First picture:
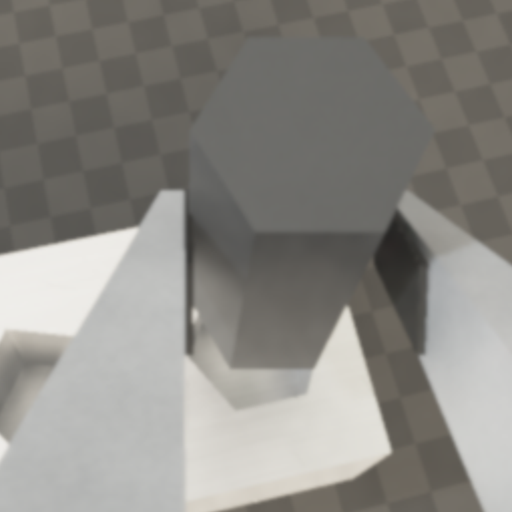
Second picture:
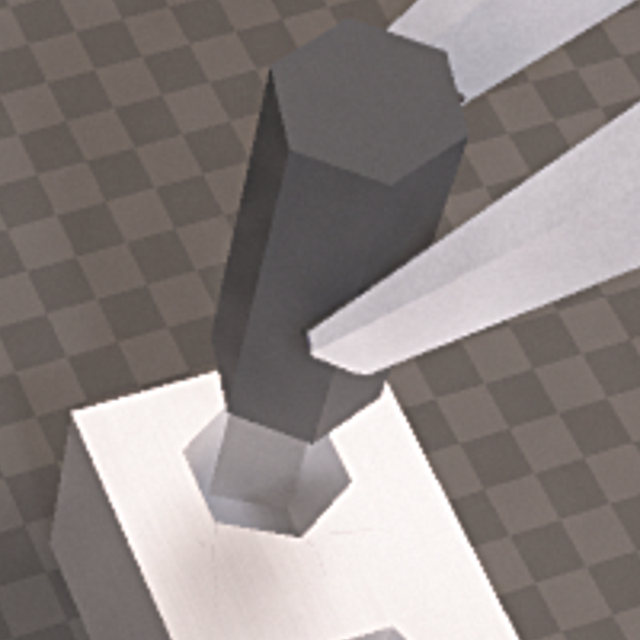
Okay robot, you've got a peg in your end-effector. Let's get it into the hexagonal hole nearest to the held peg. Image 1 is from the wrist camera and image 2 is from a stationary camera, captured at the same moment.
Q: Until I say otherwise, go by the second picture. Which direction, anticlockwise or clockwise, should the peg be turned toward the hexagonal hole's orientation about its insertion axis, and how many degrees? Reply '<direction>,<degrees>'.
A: anticlockwise,12
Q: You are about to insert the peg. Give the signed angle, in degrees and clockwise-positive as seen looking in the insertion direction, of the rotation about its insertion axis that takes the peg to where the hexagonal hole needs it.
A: -12°
